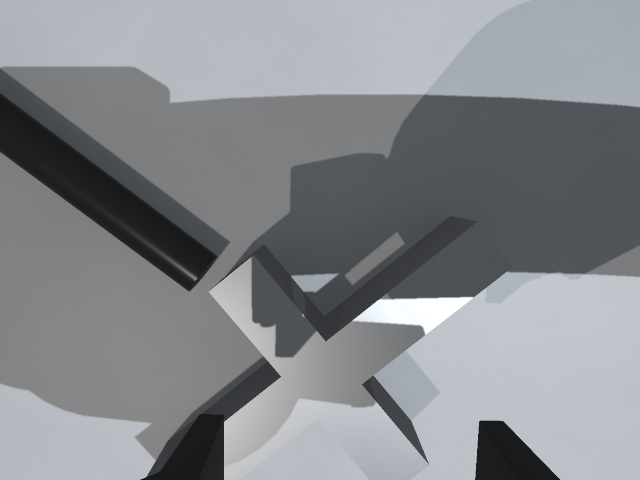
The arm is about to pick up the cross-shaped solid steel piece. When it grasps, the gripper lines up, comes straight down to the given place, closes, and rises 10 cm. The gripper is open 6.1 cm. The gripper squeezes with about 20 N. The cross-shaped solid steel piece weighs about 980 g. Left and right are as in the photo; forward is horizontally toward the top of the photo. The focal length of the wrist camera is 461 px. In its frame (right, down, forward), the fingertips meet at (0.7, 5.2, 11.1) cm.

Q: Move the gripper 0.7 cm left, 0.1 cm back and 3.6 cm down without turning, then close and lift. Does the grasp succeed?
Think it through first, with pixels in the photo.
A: Open fingertips: (225, 389) and (416, 393)
Their height above the table: 3.6 cm
Way in: clear.
Between the pads: nothing. They close 0.6 cm short of it.
Answer: No.

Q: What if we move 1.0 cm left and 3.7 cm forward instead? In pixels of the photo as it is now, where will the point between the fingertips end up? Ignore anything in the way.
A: (309, 304)

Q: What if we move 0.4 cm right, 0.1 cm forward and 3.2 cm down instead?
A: (354, 392)

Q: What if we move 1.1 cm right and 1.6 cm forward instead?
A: (396, 393)

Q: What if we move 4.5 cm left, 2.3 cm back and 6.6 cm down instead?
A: (220, 412)

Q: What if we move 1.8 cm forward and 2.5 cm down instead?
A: (344, 348)

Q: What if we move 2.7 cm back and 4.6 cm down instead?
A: (340, 453)
